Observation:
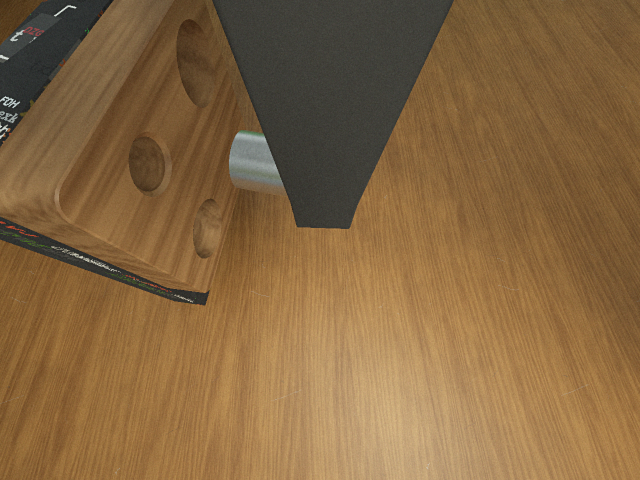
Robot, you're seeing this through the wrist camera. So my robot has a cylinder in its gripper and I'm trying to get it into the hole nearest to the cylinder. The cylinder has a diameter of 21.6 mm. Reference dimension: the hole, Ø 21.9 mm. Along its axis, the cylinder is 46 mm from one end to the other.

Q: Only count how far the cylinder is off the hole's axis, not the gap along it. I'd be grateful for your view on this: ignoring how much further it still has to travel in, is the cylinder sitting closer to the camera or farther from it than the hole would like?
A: closer

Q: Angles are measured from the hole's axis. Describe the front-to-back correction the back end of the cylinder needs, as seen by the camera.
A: Leaning away from the camera

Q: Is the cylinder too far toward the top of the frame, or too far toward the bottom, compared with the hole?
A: Too far toward the top

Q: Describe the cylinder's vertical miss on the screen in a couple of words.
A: Too far up

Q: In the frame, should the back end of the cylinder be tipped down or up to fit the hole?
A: up
